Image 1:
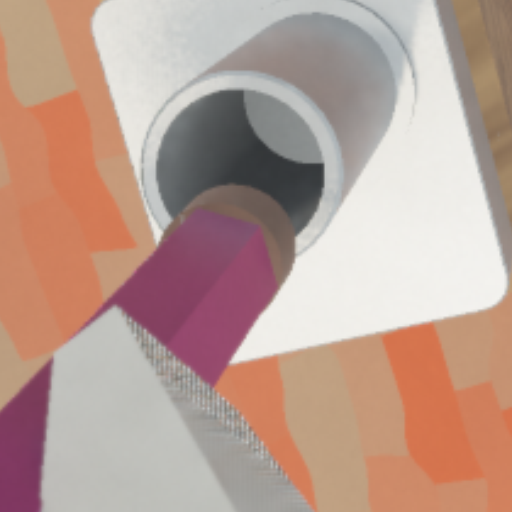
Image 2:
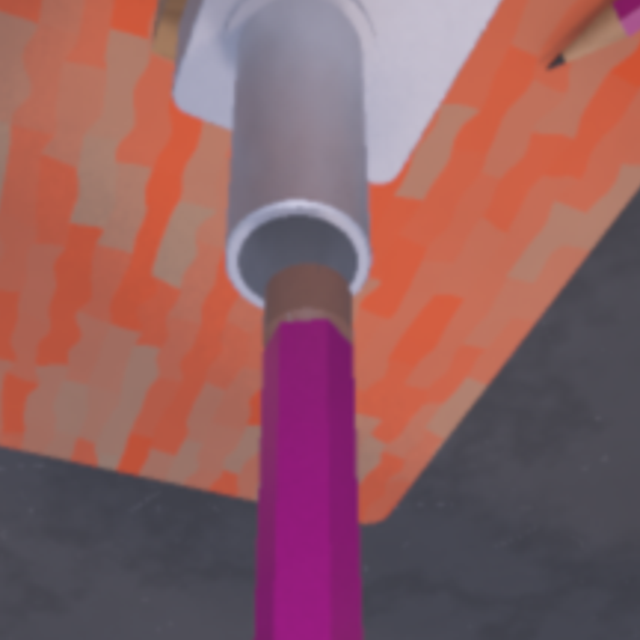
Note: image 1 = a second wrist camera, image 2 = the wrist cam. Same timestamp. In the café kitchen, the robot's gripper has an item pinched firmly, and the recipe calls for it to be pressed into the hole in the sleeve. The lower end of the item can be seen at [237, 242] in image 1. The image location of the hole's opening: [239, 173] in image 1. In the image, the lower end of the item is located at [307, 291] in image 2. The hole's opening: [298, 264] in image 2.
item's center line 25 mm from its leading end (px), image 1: [171, 324]
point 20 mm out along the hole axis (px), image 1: [191, 224]
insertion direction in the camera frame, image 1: [0.29, -0.26, 0.92]
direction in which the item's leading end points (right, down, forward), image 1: [0.29, -0.26, 0.92]
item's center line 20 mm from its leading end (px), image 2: [307, 421]
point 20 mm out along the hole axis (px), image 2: [297, 382]
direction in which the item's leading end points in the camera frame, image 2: [0.00, -0.86, 0.51]
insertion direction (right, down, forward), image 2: [0.00, -0.86, 0.51]
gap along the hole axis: 0.009 m
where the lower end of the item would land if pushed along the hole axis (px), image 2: [307, 237]
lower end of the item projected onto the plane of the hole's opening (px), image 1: [257, 217]
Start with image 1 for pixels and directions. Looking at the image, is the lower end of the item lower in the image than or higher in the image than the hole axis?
lower
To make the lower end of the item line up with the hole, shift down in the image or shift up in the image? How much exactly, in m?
0.004 m up
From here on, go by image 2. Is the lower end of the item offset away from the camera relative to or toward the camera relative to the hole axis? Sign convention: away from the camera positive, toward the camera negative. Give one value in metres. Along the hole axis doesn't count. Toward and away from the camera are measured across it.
-0.004
